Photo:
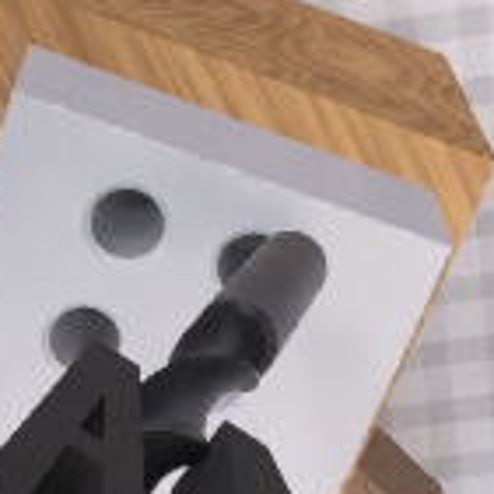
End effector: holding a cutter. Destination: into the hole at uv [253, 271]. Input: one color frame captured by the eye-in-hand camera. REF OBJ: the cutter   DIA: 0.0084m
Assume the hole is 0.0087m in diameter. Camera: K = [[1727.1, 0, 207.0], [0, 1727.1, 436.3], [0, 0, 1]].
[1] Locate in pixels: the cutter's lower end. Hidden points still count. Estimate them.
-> [291, 265]
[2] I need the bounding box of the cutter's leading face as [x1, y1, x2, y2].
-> [262, 236, 321, 294]
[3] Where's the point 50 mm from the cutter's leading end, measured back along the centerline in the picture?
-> [197, 391]
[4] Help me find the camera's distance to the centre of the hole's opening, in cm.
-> 20.4 cm
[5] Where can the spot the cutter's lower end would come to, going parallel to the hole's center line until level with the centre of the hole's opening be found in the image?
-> [288, 238]
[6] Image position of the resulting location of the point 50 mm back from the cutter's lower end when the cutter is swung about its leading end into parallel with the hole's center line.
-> [317, 476]
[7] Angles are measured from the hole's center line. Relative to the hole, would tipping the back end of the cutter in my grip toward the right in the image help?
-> Yes
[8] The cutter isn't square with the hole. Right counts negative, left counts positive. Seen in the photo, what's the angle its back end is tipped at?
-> 11°
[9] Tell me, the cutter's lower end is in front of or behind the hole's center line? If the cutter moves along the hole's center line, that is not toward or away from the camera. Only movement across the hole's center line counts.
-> in front
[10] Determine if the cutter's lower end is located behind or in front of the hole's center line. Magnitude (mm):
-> in front, 3.6 mm
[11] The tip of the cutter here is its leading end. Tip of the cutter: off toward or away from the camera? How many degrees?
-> Away, 10°
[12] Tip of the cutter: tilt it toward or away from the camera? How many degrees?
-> Toward, 10°
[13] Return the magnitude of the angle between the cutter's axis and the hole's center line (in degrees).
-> 15°
